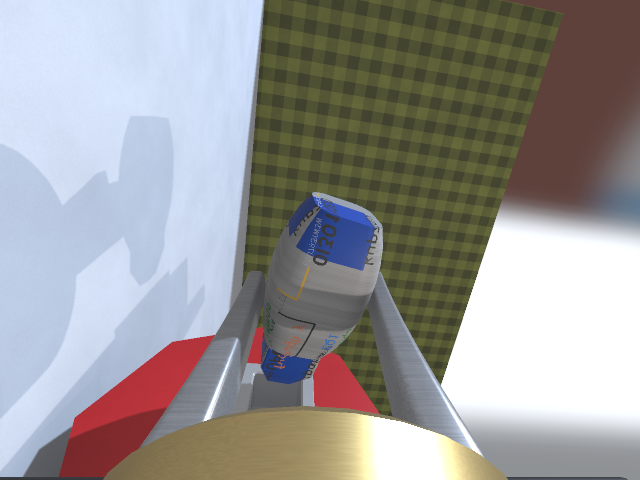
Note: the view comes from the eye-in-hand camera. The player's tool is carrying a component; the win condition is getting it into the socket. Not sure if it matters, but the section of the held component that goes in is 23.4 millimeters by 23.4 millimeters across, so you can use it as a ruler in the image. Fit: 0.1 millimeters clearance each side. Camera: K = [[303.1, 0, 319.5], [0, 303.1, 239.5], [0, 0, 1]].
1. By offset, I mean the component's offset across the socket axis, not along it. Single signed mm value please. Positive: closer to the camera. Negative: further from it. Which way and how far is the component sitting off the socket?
-4

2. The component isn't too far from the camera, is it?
Yes, it is.

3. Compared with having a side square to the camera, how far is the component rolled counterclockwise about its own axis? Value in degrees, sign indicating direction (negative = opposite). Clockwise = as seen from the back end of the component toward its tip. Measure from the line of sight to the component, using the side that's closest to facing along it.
17

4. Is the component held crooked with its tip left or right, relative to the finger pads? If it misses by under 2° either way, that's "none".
Left

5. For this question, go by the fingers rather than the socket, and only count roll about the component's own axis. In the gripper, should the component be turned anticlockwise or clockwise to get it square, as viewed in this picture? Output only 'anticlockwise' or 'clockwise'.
clockwise

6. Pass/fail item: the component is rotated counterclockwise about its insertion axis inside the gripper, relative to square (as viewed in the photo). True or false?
True

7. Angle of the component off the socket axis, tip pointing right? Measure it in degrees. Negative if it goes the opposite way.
-12

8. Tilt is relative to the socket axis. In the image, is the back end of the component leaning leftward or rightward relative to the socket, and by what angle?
Rightward, 12°

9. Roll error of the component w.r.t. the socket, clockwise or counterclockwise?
Counterclockwise
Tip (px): [278, 372]
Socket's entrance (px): [276, 393]
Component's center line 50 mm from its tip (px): [314, 286]
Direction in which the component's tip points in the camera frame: [-0.35, 0.88, 0.34]
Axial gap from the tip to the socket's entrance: 8 mm
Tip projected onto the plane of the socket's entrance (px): [276, 386]
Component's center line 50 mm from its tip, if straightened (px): [290, 280]
